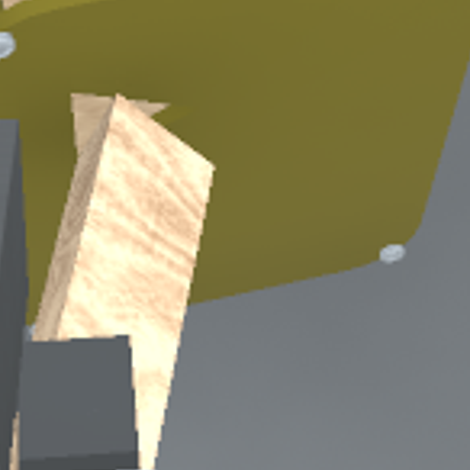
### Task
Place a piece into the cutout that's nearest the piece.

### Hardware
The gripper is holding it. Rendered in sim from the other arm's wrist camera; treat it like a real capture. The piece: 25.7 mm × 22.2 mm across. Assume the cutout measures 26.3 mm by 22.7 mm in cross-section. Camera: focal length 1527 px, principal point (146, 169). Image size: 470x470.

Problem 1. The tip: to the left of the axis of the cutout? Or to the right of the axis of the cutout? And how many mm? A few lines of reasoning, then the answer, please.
Tip at (136, 139), cutout at (116, 125)
Gap along the axis ≈ 4.9 mm
Pushed straight in, it lands at (130, 117)
Its miss has a component of 15.0 px right
Scale that way ≈ 5.61 px/mm
Offset = 15.0 / 5.61 = 2.7 mm
Final answer: right, 2.7 mm

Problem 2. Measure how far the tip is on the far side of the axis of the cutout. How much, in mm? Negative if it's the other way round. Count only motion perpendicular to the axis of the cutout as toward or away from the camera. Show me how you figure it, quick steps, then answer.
Tip at (136, 139), cutout at (116, 125)
Gap along the axis ≈ 4.9 mm
Pushed straight in, it lands at (130, 117)
Its miss has a component of 4.1 px to the near side
Scale that way ≈ 2.97 px/mm
Offset = 4.1 / 2.97 = 1.4 mm
Final answer: -1.4

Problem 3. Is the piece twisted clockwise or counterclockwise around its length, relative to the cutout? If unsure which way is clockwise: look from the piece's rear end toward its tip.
clockwise

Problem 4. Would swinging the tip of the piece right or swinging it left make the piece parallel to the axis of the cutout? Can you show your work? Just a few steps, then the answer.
Tip at (136, 139)
30 mm back along its center line: (100, 291)
If it were straight, that would be at (177, 288)
The difference has a component of 74.4 px left
At about 6.0 px/mm, that's 74.4 / 6.0 = 12.4 mm
Its rear end leans asin(12.4 / 30) = 24° that way, so its tip points right
Final answer: left
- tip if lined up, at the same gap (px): (122, 147)
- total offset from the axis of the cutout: 3.0 mm
